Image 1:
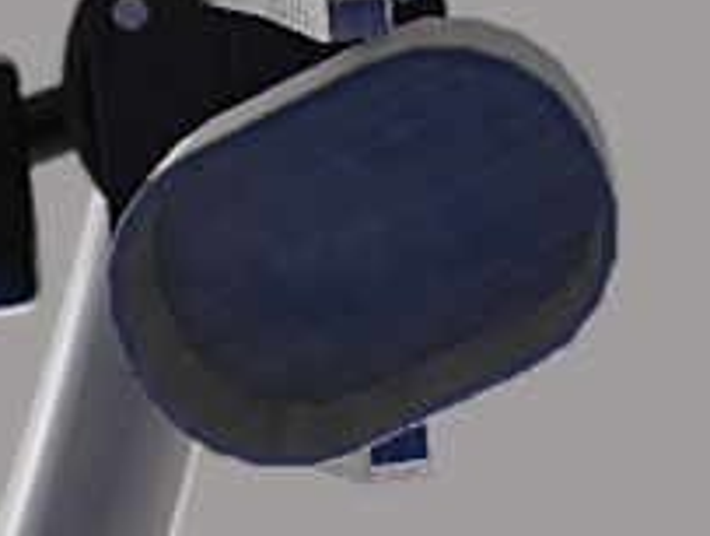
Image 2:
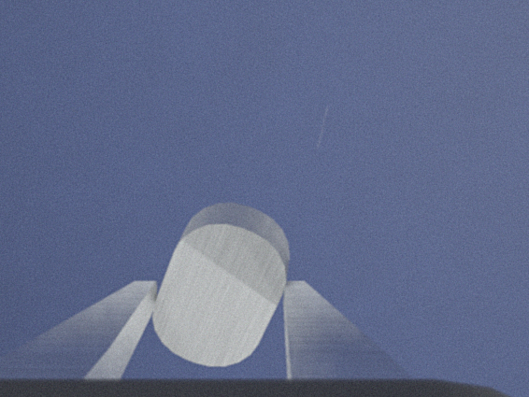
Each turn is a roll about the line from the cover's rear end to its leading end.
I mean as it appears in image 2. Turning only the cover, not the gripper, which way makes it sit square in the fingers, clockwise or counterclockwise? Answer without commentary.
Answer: counterclockwise

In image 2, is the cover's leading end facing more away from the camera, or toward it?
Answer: away

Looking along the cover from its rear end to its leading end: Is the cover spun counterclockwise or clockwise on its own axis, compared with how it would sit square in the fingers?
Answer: clockwise

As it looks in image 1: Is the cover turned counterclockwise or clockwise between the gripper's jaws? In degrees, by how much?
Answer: counterclockwise, 22 degrees

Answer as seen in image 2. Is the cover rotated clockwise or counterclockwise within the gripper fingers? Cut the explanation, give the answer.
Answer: clockwise
